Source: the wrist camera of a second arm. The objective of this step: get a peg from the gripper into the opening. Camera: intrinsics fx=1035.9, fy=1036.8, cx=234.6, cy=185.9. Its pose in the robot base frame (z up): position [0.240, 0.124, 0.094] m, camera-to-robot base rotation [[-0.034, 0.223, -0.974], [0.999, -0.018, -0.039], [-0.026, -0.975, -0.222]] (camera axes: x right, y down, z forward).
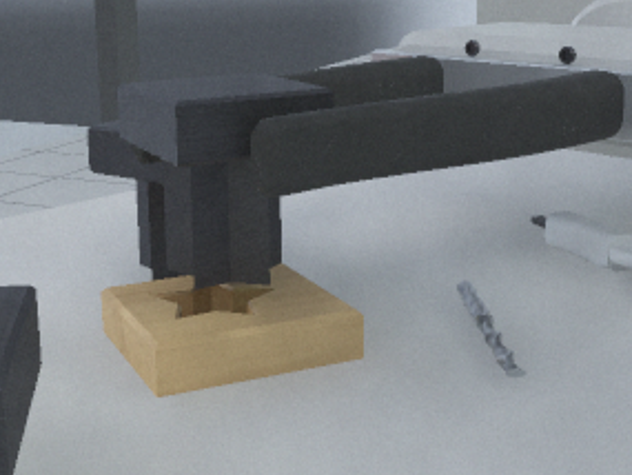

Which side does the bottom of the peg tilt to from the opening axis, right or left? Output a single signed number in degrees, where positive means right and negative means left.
0
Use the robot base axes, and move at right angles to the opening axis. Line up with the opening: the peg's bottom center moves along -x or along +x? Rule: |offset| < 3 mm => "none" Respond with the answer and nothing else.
none
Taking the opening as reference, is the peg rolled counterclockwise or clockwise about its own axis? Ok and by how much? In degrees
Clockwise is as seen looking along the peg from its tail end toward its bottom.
3 deg counterclockwise
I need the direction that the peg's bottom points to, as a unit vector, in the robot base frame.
[0.00, 0.00, -1.00]
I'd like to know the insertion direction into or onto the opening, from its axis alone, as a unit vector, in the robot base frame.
[0.00, 0.00, -1.00]
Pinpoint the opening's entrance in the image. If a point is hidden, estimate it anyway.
(213, 298)
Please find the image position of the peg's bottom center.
(226, 271)
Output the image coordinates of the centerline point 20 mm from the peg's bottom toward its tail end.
(224, 191)
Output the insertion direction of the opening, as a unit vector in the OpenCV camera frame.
[0.03, 0.97, 0.22]
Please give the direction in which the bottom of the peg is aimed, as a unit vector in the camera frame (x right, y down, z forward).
[0.03, 0.97, 0.22]
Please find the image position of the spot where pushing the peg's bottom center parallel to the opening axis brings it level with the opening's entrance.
(227, 296)
